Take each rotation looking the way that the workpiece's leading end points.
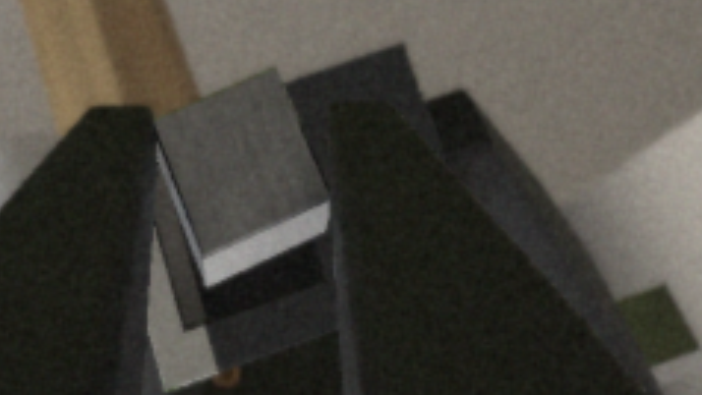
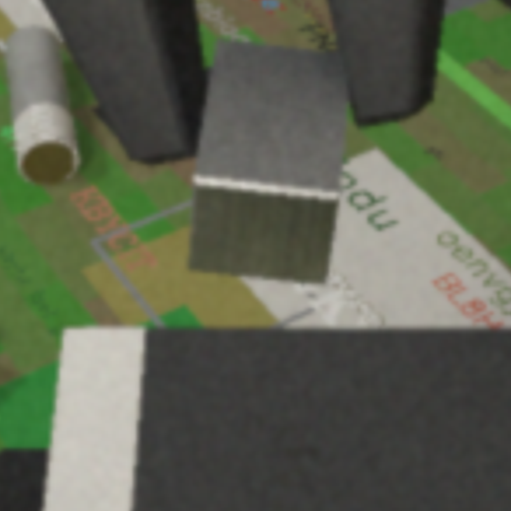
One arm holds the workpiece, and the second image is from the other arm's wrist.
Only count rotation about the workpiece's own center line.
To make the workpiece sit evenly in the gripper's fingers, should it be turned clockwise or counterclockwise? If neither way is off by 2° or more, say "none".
Clockwise
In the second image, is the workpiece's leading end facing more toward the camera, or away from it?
Toward
